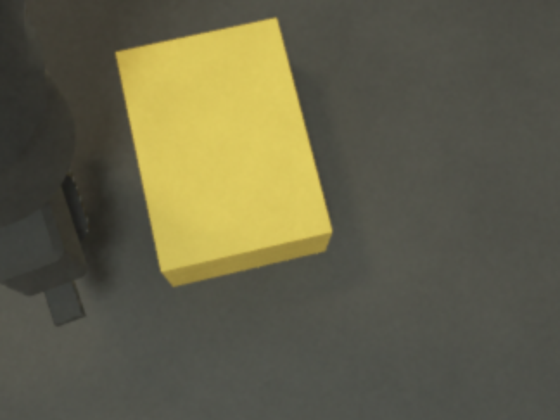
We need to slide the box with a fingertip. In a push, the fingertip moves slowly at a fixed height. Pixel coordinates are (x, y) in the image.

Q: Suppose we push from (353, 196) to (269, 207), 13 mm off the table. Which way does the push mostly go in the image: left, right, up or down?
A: left

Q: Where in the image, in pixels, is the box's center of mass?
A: (223, 154)

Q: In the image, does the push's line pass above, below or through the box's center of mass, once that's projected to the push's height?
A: Below it

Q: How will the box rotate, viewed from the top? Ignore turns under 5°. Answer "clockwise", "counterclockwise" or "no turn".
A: clockwise
